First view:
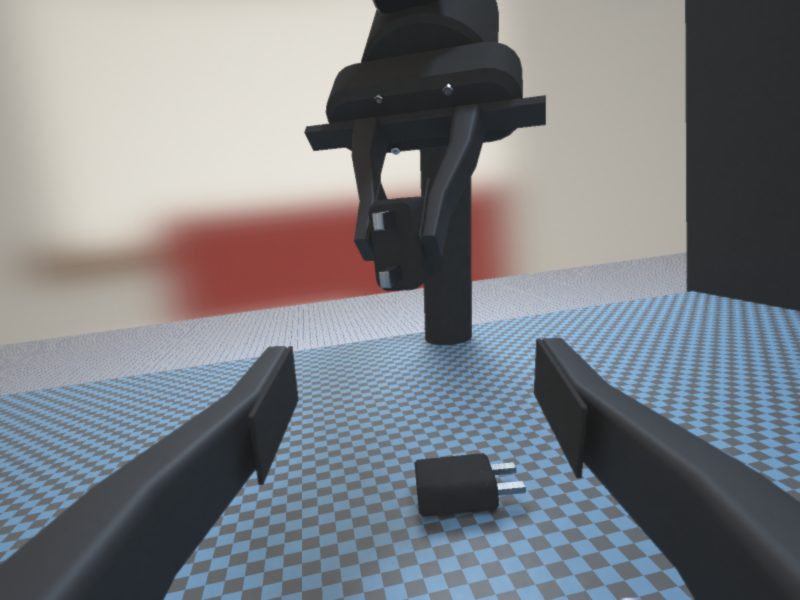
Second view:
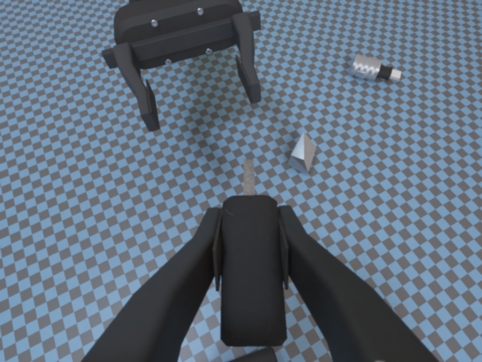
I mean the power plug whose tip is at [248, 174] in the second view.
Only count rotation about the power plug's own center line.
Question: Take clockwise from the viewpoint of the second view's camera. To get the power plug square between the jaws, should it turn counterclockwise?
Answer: Yes
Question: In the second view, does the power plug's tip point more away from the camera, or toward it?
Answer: Away
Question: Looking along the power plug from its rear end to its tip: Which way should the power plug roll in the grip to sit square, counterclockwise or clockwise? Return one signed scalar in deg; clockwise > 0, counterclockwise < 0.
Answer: -2
